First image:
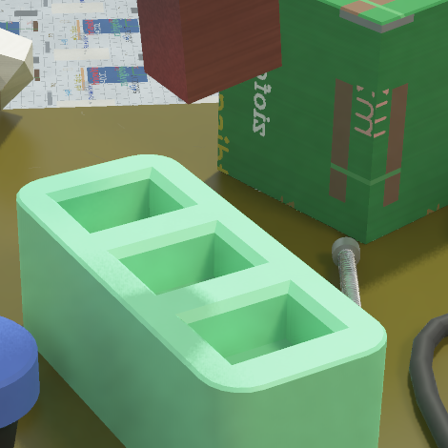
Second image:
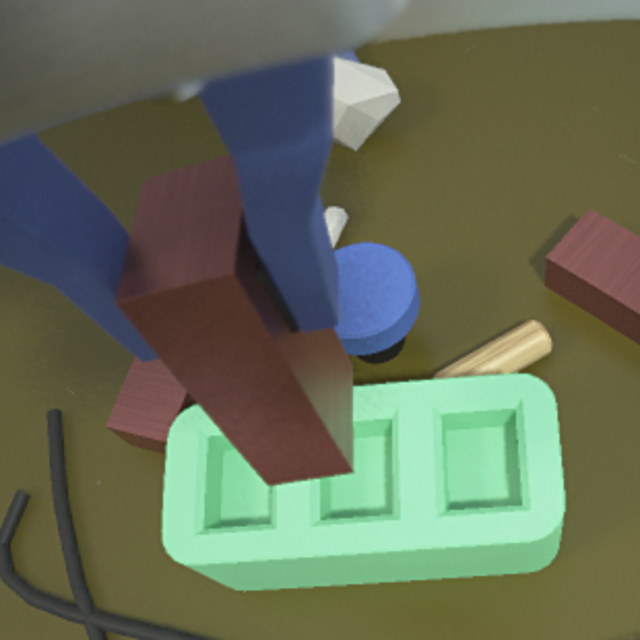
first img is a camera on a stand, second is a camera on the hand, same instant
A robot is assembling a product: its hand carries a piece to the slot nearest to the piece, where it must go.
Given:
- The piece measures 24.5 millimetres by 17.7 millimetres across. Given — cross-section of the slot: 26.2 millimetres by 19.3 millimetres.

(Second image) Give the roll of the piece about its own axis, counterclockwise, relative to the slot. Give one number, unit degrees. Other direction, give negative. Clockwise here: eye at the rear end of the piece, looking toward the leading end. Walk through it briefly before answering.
Across its leading end, its midline runs from [269, 431] to [353, 417]
Matched to the slot, that would run from [269, 430] to [353, 419]
So it's rolled about 3° counterclockwise
Final answer: 3
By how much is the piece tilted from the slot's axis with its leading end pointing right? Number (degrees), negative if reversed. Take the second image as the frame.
4
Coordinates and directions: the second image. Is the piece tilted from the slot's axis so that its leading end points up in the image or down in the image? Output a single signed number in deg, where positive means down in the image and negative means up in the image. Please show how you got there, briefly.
Leading end at [310, 424]
50 mm back along its center line: [210, 264]
If it were straight, that would be at [222, 296]
The difference has a component of 36.6 px up in the image
At about 5.9 px/mm, that's 36.6 / 5.9 = 6.2 mm
Its rear end leans asin(6.2 / 50) = 7° that way, so its leading end points down in the image
Final answer: 7
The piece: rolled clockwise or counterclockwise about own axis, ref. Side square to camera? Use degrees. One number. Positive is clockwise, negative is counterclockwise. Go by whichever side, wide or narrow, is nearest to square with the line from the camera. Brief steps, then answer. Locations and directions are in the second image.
Across its leading end, its midline runs from [269, 431] to [353, 417]
Square to the camera, that would run from [274, 449] to [348, 400]
So it's rolled about 28° clockwise
Final answer: 28
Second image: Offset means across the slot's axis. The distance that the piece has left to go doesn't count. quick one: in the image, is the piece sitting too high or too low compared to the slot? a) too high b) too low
b
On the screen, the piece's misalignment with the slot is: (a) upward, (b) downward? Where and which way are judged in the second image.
(b) downward
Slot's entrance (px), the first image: [187, 256]
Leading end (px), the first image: [213, 69]
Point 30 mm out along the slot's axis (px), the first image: [188, 139]
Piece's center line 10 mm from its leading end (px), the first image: [209, 28]
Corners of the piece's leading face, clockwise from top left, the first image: [144, 72], [236, 36], [282, 66], [188, 104]
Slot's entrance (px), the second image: [354, 465]
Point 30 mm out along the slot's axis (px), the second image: [324, 421]
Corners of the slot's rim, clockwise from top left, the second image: [318, 421], [390, 415], [392, 512], [317, 518]
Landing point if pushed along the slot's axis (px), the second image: [358, 490]
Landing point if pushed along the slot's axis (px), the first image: [210, 247]
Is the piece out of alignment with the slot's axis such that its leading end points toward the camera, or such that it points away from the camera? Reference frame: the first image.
Away
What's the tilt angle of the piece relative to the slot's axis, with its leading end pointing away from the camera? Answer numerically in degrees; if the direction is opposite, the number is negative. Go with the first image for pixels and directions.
6
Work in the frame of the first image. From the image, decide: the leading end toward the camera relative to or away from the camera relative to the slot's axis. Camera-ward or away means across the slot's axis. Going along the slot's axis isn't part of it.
Away
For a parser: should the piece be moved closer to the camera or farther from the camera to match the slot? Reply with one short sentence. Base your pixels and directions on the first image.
It should be moved closer to the camera.
